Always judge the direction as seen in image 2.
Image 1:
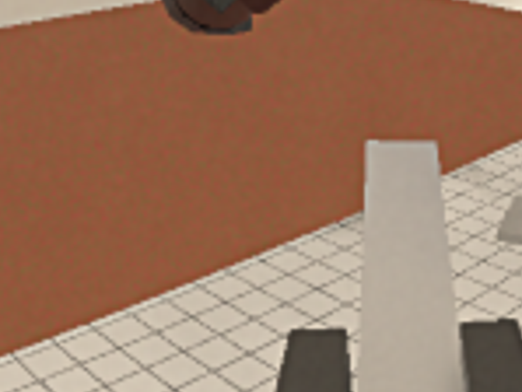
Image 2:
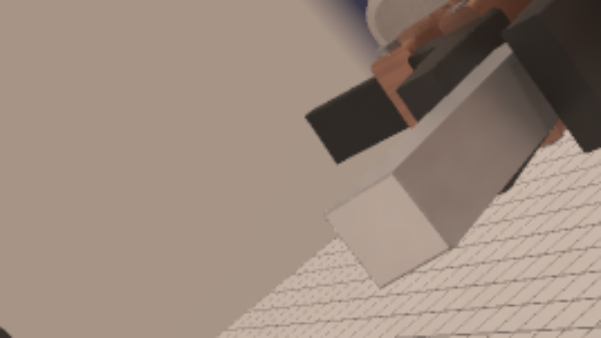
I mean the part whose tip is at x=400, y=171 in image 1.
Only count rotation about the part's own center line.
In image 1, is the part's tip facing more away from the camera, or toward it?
Away
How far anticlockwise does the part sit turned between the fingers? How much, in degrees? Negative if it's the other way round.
4.6
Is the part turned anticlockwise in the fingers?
Yes
